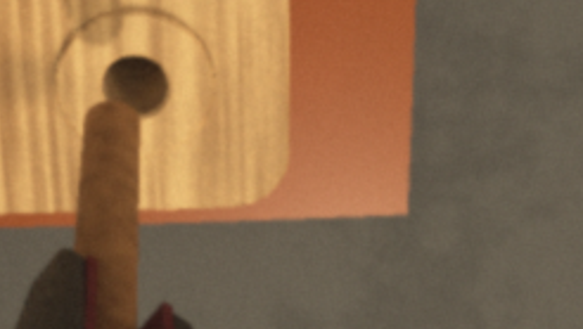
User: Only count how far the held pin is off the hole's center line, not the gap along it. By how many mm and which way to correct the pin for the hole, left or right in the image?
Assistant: 2.0 mm right

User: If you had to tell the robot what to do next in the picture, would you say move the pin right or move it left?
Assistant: I'd say move it right.

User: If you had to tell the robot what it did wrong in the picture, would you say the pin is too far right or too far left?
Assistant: I'd say it's too far left.

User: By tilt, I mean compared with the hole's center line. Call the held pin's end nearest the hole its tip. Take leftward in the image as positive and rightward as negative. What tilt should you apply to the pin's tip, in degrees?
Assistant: -1.8°

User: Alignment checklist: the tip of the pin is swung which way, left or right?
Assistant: left

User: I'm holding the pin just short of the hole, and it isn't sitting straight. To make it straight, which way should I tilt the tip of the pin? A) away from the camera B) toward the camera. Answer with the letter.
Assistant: A

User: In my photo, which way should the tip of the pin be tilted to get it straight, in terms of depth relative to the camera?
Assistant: Away from the camera

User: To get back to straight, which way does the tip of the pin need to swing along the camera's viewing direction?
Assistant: Away from the camera
